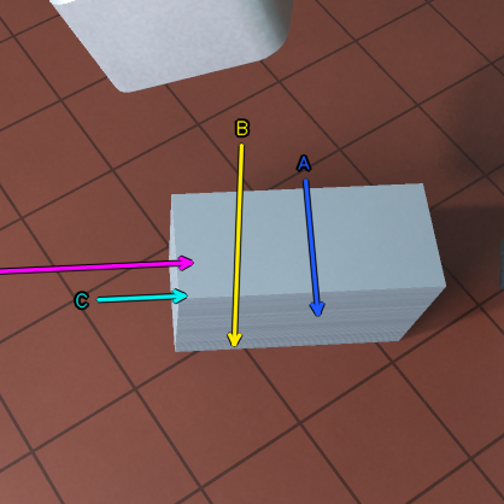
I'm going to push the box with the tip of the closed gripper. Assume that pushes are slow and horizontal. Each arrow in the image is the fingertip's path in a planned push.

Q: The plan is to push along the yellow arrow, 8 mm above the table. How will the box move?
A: It slides, and turns counterclockwise by about 60° (seen from above).
